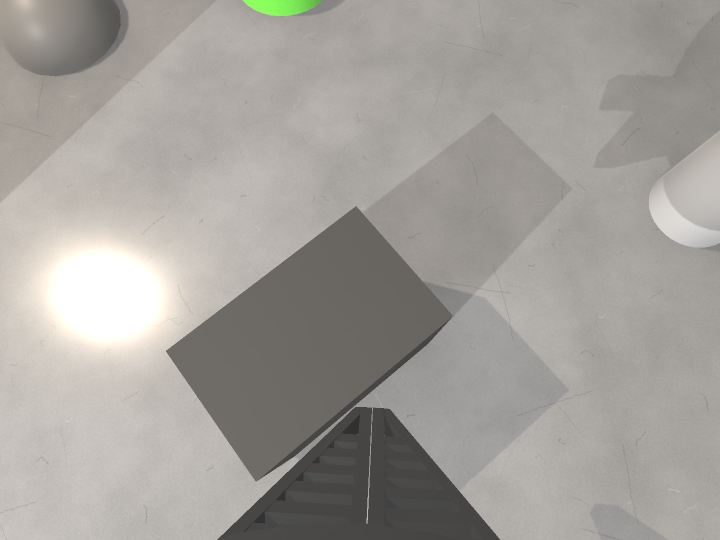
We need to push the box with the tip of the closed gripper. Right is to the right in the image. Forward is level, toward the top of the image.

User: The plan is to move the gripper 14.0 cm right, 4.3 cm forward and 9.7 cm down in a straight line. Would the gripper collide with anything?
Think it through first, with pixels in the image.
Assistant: Path of the gripper's tip: [372, 415] to [682, 311]
Height above the table: 11.5 cm to 1.8 cm
Nothing is in the way.
Answer: No.
